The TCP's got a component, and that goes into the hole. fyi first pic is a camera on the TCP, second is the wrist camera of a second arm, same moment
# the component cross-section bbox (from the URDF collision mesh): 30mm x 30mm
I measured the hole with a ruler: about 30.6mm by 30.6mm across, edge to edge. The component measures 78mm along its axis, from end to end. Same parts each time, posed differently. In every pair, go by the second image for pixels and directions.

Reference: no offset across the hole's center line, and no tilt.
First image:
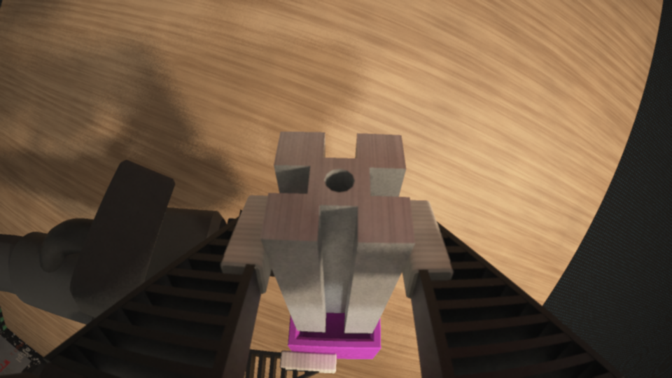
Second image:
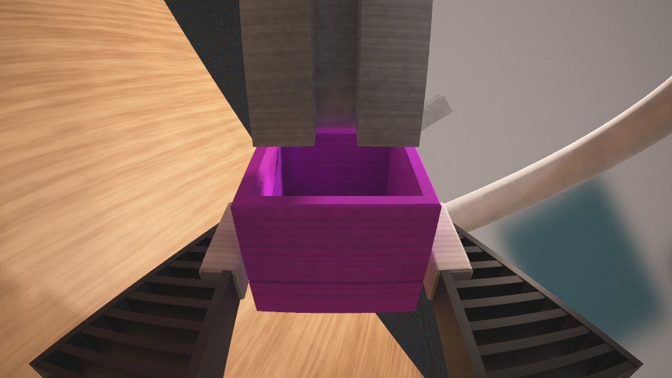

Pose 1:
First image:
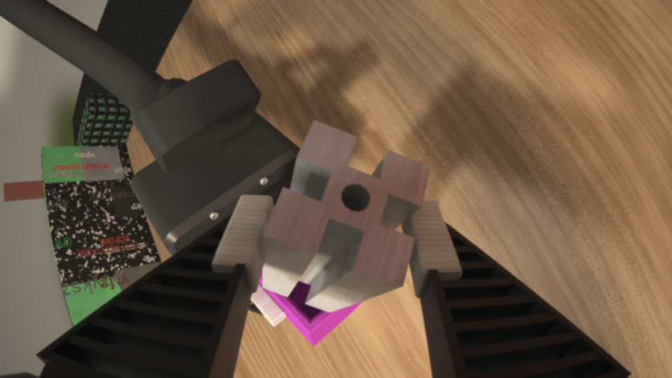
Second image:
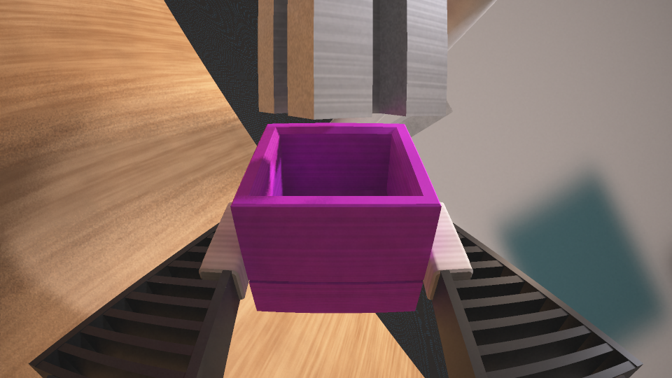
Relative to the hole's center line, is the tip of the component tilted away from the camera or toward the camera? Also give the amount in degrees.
Toward, 17°
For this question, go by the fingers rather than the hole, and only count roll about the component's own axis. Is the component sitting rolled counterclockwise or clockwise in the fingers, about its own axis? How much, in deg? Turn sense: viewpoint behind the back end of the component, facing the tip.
Clockwise, 16°
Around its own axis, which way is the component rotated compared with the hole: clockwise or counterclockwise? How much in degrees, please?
Counterclockwise, 30°
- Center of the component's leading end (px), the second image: (346, 111)
